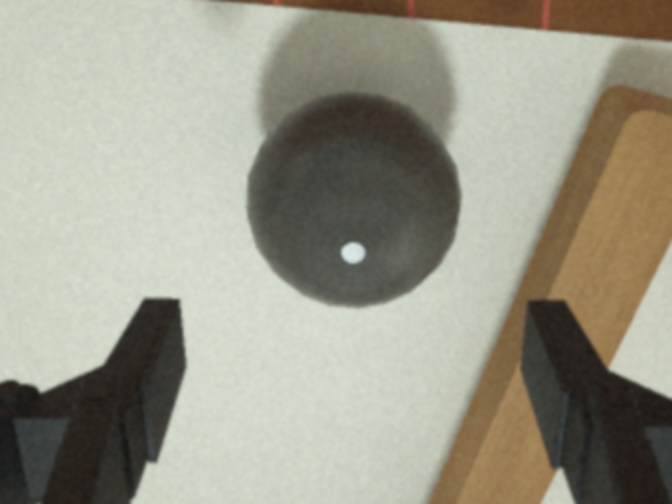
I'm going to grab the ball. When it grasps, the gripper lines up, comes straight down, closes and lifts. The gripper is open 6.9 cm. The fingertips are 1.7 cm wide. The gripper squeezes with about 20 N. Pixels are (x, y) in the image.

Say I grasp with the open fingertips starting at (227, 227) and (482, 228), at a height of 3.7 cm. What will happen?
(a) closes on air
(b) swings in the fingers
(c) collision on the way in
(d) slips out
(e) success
e
